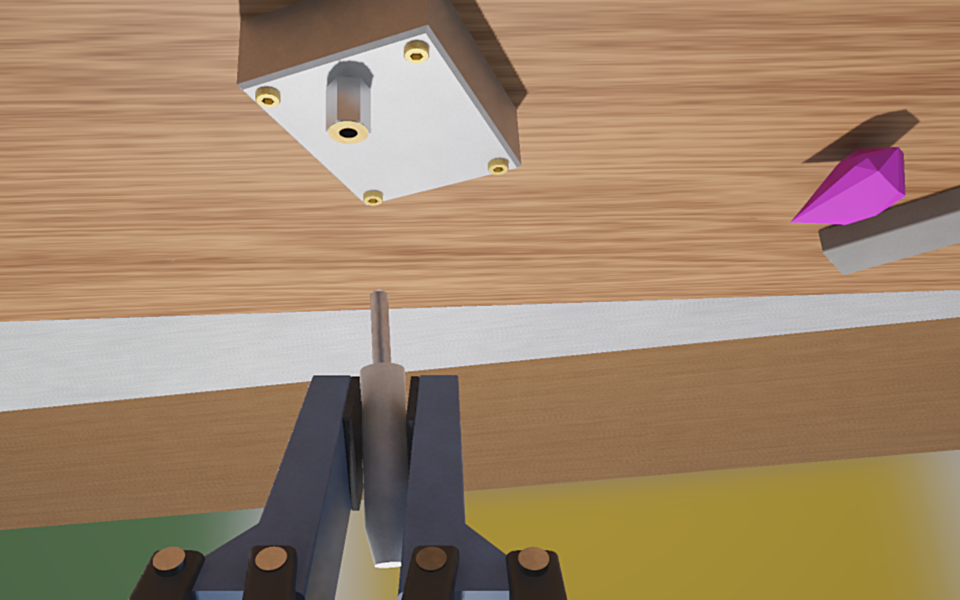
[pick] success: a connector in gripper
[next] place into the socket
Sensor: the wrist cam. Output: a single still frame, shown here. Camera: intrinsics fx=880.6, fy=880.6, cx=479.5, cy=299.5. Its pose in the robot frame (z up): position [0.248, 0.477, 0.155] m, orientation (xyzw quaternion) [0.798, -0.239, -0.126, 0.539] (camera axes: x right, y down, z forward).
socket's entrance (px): (348, 132)
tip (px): (378, 292)
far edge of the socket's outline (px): (348, 138)
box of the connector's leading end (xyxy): [372, 289, 385, 295]
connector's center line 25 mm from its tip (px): (383, 402)
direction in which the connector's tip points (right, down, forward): [-0.09, -0.91, 0.41]
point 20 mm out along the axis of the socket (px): (348, 205)
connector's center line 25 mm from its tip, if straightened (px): (380, 403)
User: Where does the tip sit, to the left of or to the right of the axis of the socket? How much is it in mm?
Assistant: 6.7 mm right
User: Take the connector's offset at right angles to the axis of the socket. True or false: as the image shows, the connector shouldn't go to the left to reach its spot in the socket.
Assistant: False
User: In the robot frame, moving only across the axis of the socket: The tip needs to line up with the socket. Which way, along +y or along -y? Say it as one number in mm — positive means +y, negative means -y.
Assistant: -0.9
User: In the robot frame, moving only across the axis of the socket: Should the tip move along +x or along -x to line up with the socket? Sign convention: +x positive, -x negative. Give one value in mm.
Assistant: -9.2
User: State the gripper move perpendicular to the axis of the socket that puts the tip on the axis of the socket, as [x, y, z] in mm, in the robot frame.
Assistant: [-9.2, -0.9, 0.0]
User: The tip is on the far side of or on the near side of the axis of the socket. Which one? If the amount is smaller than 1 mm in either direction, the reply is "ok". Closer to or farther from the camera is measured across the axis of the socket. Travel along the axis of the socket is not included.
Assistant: near side
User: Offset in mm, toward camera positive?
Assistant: 6.3 mm
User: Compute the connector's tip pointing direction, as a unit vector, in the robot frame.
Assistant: [-0.04, 0.00, -1.00]
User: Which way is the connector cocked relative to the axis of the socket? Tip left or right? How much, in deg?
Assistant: 1° left
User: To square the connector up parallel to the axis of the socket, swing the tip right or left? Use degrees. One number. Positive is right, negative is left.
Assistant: 1
